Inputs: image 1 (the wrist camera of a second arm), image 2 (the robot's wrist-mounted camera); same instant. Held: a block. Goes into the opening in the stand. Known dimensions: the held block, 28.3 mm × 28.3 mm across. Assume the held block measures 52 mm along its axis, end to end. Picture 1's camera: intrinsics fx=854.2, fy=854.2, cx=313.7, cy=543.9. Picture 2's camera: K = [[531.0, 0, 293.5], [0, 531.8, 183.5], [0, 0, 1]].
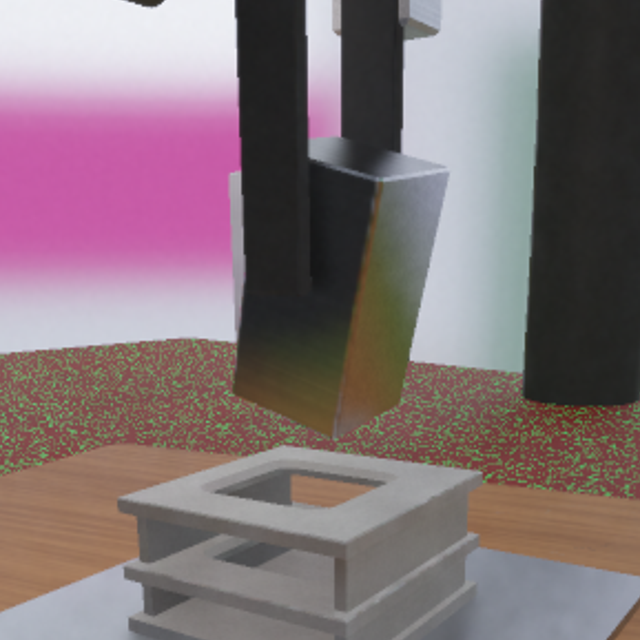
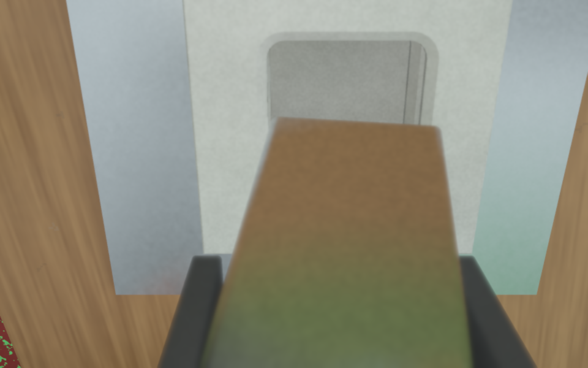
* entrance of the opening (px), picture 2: (344, 121)
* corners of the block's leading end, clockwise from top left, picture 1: (232, 394), (303, 365), (397, 404), (333, 440)
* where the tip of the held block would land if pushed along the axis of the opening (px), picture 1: (318, 485)
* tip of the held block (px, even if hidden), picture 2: (351, 184)
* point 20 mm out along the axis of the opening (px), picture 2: (354, 156)
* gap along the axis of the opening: 20.0 mm

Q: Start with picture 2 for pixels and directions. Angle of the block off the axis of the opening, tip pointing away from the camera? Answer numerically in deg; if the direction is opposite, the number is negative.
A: -14

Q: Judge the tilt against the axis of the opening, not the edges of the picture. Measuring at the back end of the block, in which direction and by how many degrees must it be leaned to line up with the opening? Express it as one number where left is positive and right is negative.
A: -12°

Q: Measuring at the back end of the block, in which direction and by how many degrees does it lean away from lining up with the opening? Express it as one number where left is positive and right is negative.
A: +12°
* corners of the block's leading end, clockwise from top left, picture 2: (274, 117), (438, 126), (416, 241), (280, 230)
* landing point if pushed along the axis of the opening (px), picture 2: (342, 145)
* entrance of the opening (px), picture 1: (299, 481)
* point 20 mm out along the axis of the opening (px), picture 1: (298, 397)
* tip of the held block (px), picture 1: (317, 399)

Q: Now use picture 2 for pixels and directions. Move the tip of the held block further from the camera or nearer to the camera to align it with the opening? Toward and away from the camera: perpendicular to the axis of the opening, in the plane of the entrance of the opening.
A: nearer
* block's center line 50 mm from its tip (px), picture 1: (355, 164)
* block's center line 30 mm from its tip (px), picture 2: (340, 323)
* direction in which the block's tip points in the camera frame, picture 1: [-0.14, 0.82, 0.56]

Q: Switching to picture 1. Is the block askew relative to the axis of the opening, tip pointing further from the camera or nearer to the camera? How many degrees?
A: further, 16°

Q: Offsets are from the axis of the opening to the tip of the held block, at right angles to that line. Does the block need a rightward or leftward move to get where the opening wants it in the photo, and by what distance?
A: Leftward, 4.3 mm
